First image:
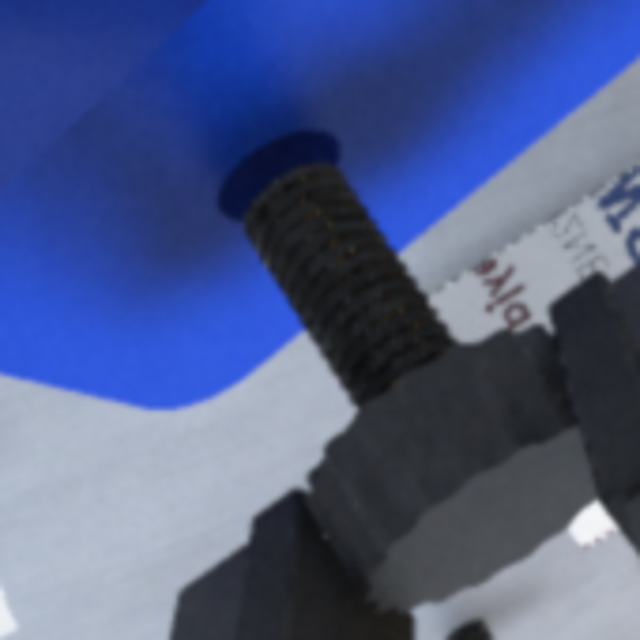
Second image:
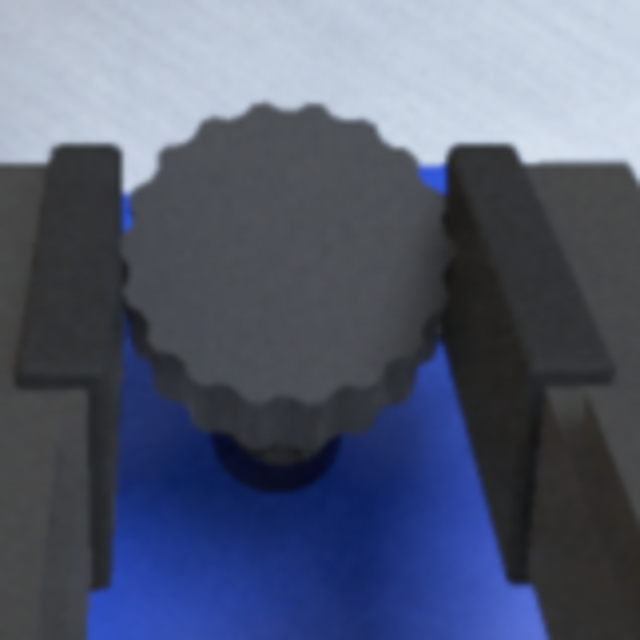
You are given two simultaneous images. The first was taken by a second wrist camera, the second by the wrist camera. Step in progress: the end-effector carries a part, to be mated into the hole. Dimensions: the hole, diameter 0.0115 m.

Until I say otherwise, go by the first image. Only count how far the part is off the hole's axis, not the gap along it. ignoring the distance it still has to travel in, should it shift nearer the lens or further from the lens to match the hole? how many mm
nearer the lens, 1.0 mm

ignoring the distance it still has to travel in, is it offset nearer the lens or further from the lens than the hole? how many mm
further from the lens, 1.0 mm

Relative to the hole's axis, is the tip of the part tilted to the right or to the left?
left

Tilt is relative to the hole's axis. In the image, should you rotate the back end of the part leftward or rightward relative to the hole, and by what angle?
Leftward, 2°
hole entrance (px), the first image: (279, 176)
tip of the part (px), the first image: (292, 201)
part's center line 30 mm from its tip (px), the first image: (480, 488)
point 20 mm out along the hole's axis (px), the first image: (393, 366)
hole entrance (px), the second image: (276, 431)
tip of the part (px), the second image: (281, 413)
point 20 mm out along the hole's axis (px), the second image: (288, 342)
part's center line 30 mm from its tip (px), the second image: (286, 266)
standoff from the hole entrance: 2.1 mm
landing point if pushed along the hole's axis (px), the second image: (280, 421)
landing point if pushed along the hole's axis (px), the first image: (281, 182)
